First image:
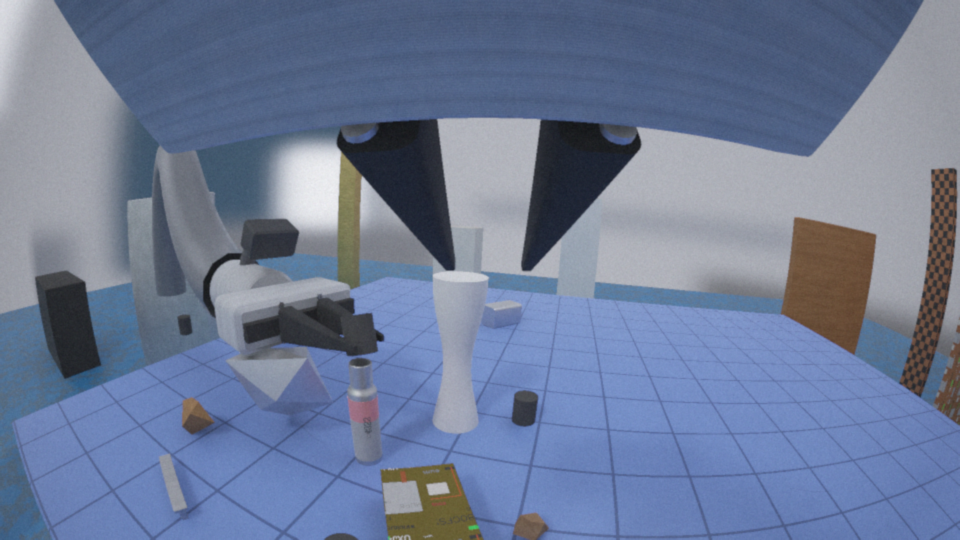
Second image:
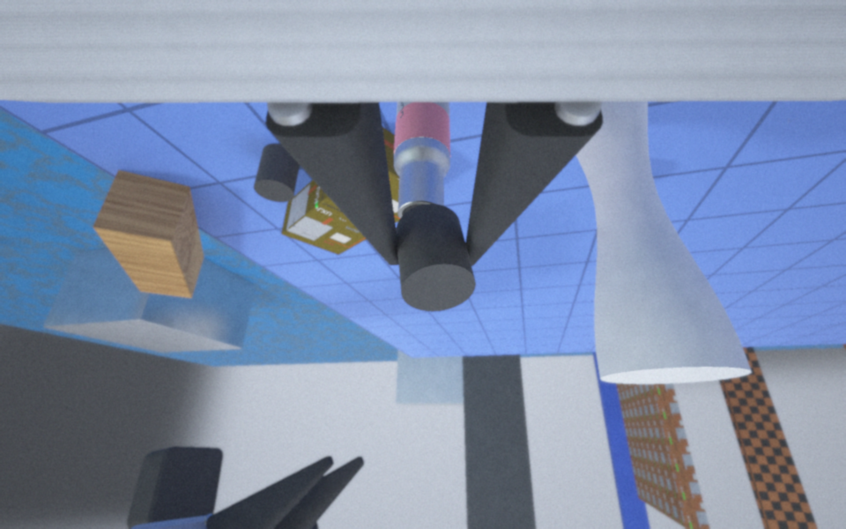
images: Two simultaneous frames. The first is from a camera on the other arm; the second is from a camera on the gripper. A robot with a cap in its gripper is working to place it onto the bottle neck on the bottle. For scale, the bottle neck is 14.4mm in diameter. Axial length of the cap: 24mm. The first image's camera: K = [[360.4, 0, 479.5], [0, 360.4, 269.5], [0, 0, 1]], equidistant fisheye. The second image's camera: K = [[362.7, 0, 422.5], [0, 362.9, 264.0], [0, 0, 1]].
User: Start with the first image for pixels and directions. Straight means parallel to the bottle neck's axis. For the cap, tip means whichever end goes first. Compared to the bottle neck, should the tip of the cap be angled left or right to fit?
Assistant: Left.
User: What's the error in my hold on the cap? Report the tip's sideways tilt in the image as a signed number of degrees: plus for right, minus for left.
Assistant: 6.4°
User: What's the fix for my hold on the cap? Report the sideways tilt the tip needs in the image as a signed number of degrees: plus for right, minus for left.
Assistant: -6.4°
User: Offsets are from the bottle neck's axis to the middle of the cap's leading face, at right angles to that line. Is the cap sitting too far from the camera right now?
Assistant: Yes
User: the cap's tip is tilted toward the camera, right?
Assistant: yes
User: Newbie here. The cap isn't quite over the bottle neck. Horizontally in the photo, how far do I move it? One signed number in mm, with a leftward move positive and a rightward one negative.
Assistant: +1.8 mm
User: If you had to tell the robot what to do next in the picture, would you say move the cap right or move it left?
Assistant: I'd say move it left.
